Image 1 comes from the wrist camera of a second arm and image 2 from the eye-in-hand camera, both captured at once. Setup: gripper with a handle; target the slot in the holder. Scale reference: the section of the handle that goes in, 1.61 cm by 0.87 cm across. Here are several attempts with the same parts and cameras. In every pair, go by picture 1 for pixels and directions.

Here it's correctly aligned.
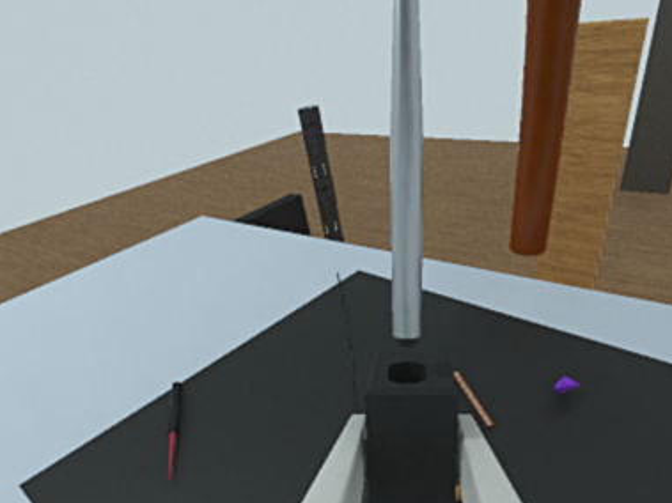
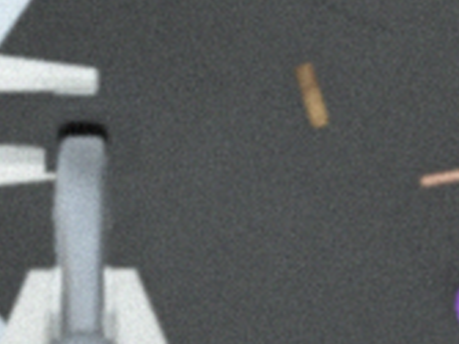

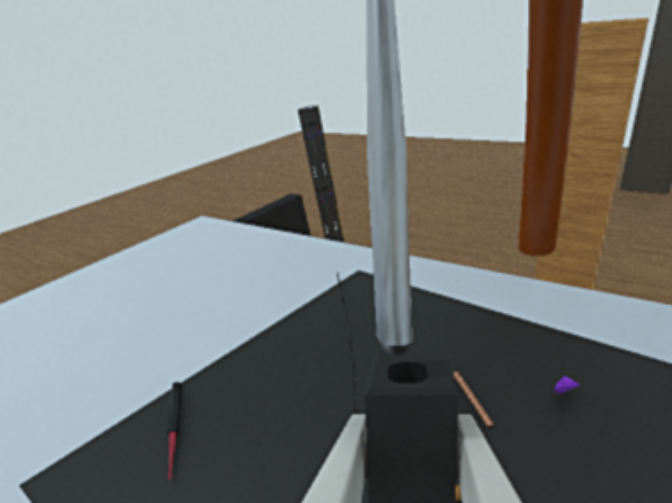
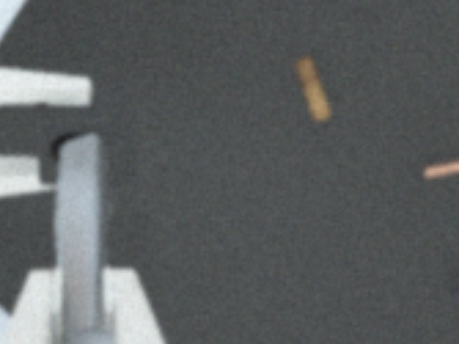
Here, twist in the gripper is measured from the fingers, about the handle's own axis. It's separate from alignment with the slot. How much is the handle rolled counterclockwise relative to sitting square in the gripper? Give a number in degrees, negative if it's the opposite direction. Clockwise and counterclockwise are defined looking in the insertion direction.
22
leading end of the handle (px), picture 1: (394, 350)
